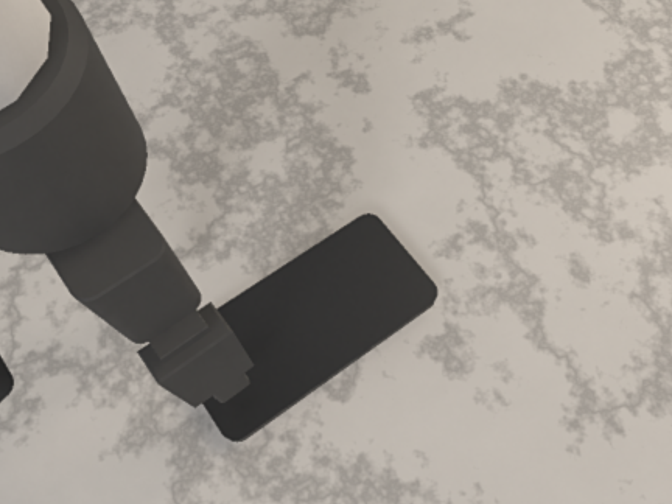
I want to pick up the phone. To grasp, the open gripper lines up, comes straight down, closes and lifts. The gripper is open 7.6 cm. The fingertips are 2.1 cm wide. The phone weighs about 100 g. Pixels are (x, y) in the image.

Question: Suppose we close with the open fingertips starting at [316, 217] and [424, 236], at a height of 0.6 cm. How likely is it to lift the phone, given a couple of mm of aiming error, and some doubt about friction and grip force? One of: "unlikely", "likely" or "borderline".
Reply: unlikely
